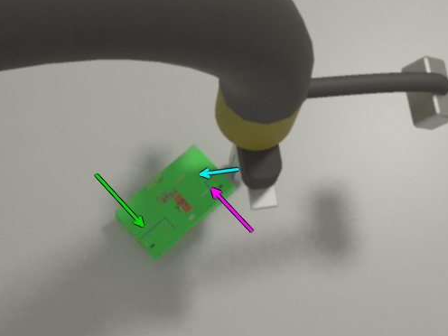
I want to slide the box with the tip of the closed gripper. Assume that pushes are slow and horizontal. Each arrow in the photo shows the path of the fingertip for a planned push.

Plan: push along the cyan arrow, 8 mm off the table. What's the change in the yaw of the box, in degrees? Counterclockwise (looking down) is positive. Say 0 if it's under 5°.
8
